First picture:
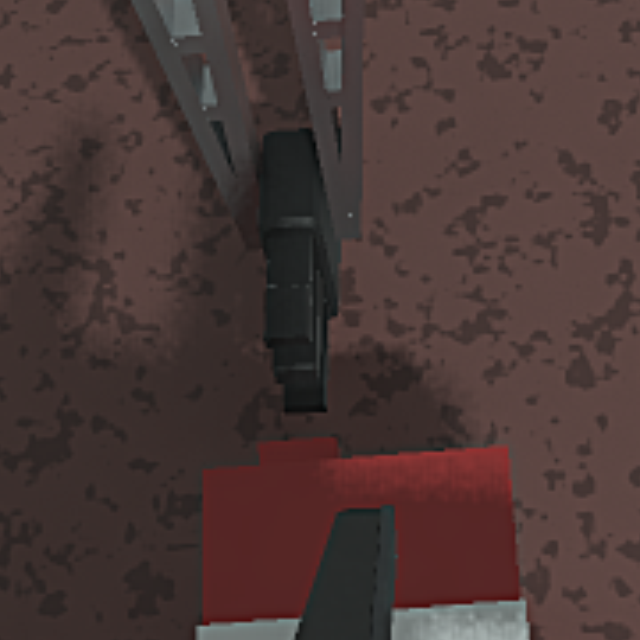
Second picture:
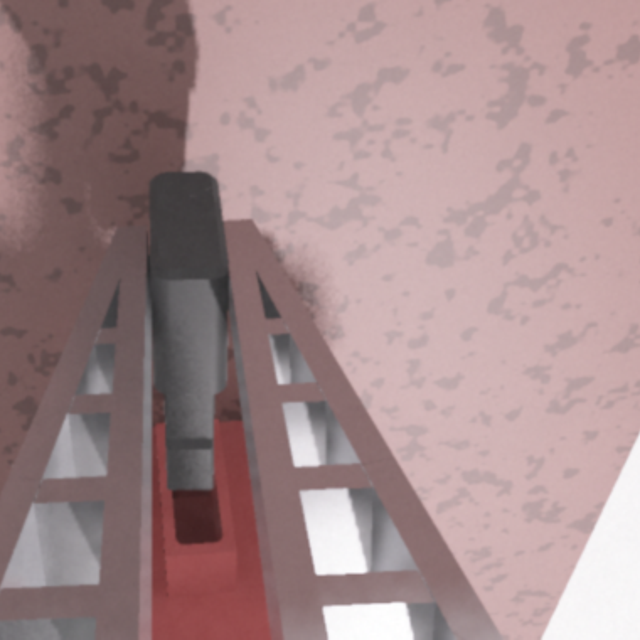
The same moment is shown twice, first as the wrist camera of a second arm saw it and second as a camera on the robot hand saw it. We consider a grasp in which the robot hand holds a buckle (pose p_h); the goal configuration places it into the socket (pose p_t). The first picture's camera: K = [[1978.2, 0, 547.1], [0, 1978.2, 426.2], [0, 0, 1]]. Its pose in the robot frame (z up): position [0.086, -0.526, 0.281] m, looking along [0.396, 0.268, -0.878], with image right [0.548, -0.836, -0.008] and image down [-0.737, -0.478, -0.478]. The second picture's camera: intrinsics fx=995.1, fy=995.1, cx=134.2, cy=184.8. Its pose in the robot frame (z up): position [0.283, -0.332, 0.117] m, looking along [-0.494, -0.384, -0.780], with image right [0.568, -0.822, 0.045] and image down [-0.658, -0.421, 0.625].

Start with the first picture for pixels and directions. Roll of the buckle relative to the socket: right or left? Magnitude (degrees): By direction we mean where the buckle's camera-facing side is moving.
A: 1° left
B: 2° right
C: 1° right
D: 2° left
D

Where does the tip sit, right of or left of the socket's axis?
left

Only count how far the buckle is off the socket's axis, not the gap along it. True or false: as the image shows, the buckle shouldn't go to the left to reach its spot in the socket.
True

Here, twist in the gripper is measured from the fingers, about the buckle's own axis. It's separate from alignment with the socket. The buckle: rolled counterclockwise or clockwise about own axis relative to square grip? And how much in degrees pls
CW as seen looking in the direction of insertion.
0°

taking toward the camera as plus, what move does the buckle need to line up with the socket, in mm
-3.1 mm

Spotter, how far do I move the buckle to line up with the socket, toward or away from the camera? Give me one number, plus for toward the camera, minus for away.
-3.1 mm

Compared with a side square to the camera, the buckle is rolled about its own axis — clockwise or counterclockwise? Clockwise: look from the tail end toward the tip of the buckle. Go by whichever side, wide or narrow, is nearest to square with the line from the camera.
clockwise

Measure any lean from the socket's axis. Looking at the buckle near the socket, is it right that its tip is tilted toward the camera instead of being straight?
Yes

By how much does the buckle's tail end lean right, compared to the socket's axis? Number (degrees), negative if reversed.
3
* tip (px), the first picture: [296, 376]
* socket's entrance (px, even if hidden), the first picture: [307, 479]
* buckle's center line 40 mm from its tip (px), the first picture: [302, 180]
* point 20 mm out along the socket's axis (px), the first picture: [304, 362]
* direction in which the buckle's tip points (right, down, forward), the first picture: [0.05, 0.81, -0.59]
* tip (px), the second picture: [187, 440]
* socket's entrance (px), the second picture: [193, 483]
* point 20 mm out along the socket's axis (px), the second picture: [190, 405]
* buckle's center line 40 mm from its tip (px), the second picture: [186, 217]
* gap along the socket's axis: 15.8 mm
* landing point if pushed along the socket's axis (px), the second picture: [189, 501]
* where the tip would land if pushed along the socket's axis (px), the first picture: [298, 470]
